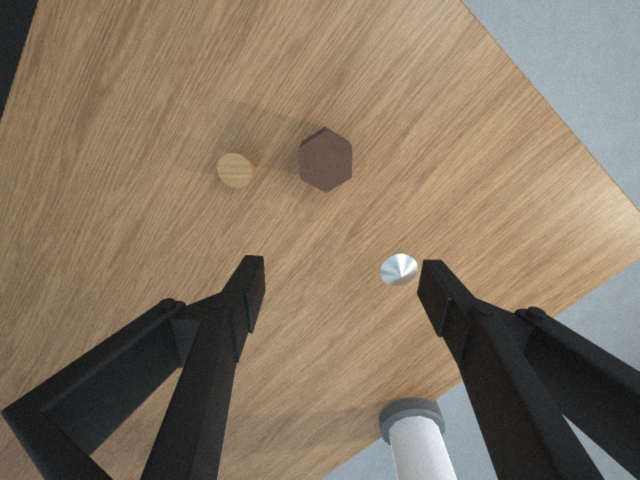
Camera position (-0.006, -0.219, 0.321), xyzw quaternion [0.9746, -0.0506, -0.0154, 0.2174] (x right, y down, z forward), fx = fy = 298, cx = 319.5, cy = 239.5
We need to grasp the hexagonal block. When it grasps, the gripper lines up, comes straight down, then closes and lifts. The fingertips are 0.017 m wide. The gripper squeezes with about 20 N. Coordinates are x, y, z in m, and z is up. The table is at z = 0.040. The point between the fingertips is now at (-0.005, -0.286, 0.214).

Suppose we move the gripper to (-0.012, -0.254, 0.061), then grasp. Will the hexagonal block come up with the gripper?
Yes.
